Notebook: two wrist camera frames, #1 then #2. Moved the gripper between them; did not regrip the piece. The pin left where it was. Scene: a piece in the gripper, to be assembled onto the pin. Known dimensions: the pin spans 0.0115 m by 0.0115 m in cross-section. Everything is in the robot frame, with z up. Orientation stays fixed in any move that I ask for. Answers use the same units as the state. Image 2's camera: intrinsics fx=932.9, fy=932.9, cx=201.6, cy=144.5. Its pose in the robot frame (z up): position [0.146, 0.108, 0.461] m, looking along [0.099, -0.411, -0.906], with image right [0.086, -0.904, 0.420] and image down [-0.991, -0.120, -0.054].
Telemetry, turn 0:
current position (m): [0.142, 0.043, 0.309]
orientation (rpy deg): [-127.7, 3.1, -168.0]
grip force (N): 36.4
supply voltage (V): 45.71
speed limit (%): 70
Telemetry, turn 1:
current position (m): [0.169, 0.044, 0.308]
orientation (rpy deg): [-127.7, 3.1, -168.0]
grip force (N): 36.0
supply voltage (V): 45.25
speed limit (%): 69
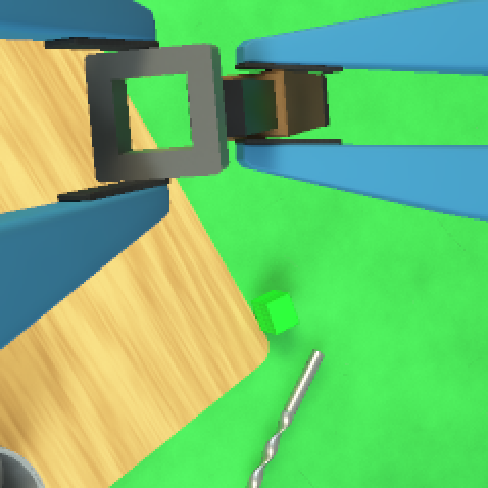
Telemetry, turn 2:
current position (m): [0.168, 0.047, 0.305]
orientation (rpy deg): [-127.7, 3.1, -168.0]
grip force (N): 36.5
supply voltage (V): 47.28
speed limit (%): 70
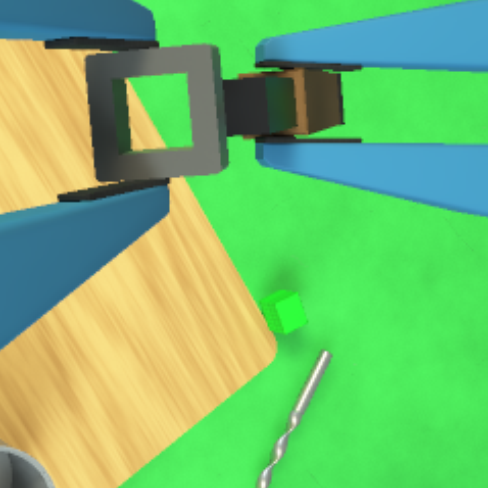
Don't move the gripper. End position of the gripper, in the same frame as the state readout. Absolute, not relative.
[0.168, 0.047, 0.305]
